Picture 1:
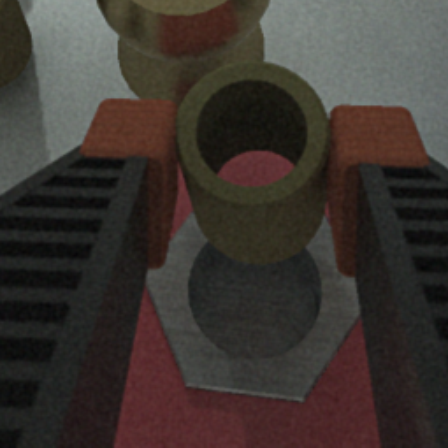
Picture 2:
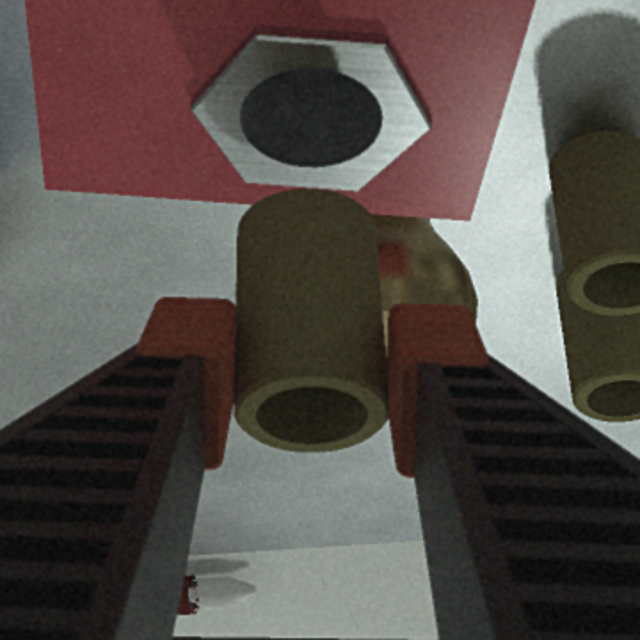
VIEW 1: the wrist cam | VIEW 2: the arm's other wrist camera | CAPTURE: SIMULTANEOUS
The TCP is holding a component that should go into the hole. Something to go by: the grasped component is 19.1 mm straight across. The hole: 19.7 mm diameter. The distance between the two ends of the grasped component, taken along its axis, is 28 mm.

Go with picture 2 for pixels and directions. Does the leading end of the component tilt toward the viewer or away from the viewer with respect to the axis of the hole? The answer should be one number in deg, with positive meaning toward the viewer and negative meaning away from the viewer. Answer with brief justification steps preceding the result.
Leading end at [306, 233]
20 mm back along its center line: [310, 357]
If it were straight, that would be at [303, 357]
The difference has a component of 0.2 px toward the viewer
At about 4.37 px/mm, that's 0.2 / 4.37 = 0.0 mm
Its back end leans asin(0.0 / 20) = 0° that way
So: 0

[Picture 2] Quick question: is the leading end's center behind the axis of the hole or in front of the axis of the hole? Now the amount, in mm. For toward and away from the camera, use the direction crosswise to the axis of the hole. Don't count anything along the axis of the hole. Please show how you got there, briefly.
Leading end at [306, 233], hole at [310, 120]
Gap along the axis ≈ 11.5 mm
Pushed straight in, it lands at [307, 170]
Its miss has a component of 51.0 px away from the viewer
Scale that way ≈ 4.82 px/mm
Offset = 51.0 / 4.82 = 10.6 mm
So: 10.6 mm behind
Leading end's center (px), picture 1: [259, 196]
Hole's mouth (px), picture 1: [254, 289]
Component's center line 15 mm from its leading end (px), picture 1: [255, 164]
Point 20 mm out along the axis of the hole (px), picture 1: [255, 257]
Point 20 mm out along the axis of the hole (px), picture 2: [308, 234]
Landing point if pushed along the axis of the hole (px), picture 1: [258, 217]
